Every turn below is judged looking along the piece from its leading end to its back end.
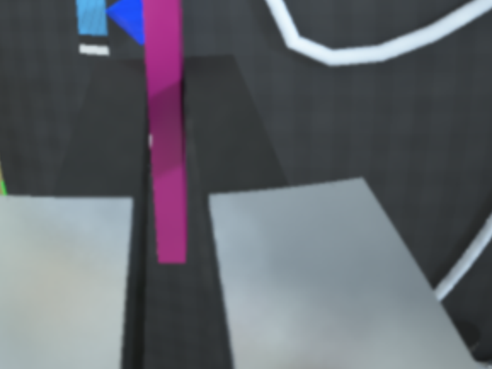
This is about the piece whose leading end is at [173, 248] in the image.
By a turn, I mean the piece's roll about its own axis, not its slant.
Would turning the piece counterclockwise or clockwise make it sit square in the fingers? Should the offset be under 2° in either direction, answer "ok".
clockwise
